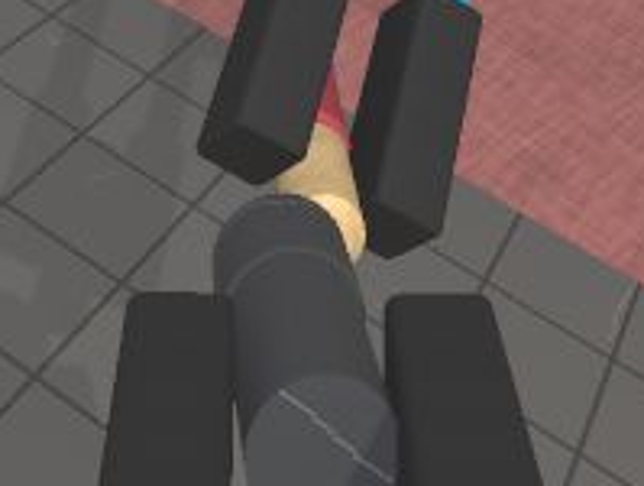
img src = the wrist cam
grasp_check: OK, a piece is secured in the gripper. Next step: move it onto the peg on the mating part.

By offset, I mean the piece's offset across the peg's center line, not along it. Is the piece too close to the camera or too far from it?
Too close

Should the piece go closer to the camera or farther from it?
Farther

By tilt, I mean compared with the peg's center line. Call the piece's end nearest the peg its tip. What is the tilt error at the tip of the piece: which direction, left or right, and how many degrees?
Left, 3°

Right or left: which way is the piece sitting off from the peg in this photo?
left
